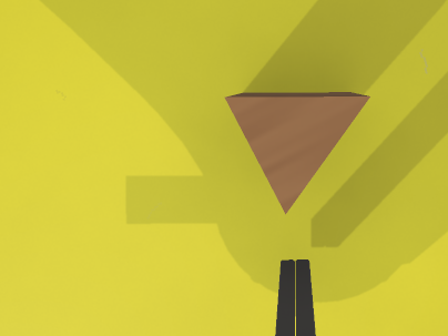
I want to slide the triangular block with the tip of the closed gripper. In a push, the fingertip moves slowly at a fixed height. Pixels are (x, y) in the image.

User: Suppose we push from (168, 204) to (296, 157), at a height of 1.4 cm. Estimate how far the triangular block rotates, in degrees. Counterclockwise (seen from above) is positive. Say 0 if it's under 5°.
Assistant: 33
